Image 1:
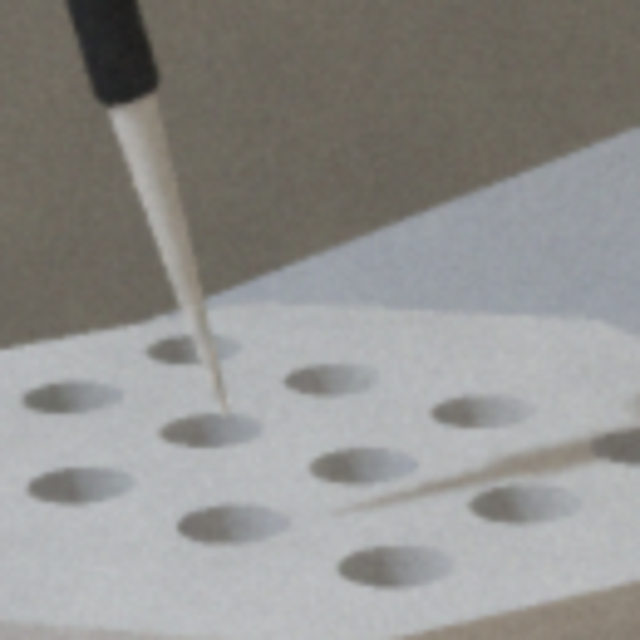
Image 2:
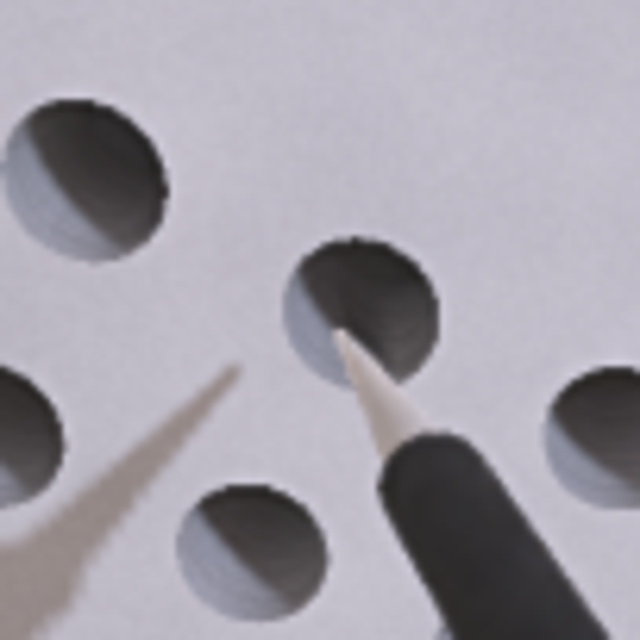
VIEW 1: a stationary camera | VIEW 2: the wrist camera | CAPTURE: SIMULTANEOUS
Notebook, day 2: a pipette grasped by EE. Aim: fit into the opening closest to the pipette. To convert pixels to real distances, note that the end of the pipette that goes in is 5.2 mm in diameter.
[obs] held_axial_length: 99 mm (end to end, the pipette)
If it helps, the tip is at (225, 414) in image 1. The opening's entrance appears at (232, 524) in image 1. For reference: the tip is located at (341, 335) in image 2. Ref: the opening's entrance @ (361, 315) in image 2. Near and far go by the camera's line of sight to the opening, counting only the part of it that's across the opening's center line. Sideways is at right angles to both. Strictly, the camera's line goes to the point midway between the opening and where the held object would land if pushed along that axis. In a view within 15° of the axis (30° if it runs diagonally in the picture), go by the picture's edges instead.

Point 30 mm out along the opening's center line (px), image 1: (220, 259)
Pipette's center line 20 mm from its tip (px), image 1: (172, 238)
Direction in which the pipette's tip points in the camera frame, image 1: [0.29, 0.88, 0.37]
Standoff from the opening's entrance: 13.4 mm
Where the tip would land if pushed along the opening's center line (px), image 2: (356, 291)
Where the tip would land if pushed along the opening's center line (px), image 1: (230, 530)
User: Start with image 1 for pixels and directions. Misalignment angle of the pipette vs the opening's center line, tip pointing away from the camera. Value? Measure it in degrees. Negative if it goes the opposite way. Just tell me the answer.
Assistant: -4
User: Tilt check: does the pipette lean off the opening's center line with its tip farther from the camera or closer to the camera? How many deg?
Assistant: 4° closer
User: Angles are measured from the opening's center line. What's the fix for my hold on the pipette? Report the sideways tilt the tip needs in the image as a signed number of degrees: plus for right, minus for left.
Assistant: -14°
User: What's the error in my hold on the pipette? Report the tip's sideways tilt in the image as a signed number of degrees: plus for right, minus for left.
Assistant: 14°
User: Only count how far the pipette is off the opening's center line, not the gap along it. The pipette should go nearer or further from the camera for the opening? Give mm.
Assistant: Further, 2.0 mm.
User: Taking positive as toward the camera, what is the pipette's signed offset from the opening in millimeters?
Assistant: +2.0 mm
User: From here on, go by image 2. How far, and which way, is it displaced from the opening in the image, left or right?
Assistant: 1.0 mm left
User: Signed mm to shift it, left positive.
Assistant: -1.0 mm
